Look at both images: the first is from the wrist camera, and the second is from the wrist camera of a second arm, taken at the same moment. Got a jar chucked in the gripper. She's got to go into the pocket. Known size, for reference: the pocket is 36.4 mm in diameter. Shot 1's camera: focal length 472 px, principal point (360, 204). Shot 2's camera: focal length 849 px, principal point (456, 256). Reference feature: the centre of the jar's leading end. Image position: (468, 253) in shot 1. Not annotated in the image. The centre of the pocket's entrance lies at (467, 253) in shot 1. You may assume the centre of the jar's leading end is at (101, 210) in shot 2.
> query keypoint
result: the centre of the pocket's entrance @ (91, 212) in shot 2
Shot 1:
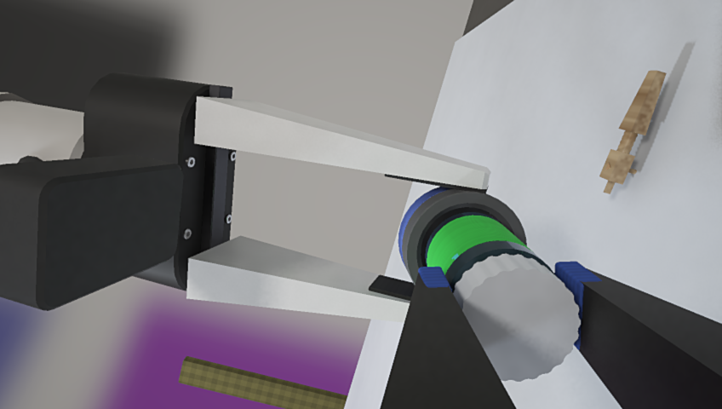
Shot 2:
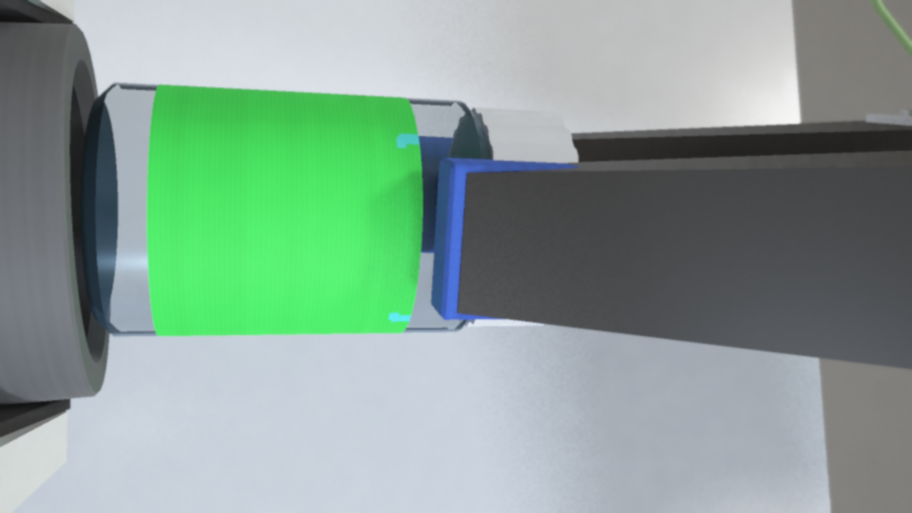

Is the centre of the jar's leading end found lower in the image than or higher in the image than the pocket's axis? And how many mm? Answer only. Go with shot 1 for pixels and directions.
Higher, 0.3 mm
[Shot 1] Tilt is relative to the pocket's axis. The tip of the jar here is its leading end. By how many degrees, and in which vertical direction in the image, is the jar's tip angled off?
2° up
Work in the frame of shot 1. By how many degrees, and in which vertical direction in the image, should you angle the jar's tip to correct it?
2° down
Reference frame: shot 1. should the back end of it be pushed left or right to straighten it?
right
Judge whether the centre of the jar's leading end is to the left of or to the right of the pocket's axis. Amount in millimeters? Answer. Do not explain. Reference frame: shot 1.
0.0 mm
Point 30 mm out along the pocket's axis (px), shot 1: (491, 277)
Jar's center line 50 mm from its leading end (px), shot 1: (504, 306)
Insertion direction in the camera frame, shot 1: [-0.05, -0.17, 0.98]
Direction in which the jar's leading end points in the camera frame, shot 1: [0.01, -0.21, 0.98]
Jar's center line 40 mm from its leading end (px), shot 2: (394, 215)
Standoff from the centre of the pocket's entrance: 1.2 mm
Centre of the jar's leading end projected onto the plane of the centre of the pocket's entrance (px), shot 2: (91, 210)
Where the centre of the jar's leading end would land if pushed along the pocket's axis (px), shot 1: (467, 252)
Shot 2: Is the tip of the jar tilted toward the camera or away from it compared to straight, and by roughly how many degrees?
Away from the camera, 3°
